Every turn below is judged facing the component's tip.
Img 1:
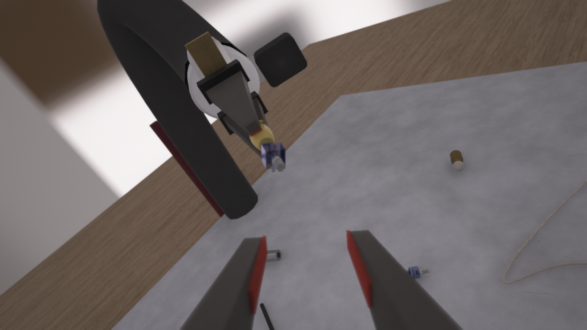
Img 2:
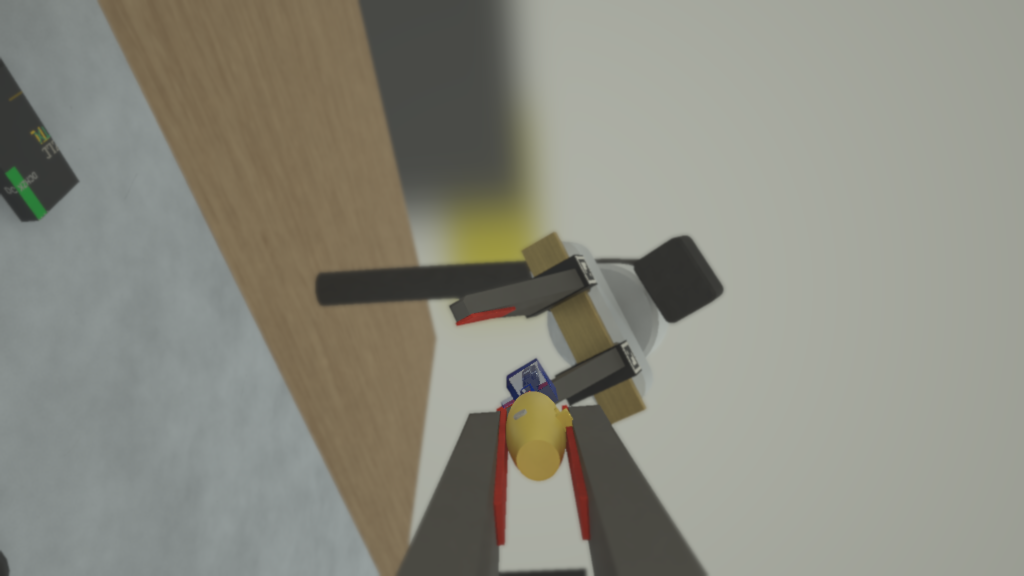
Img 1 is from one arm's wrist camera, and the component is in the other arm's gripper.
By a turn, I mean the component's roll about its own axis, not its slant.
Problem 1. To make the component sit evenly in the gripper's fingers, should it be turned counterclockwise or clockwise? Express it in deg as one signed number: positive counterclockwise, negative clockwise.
+27.4
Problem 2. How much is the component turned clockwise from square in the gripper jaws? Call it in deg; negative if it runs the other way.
+27.4
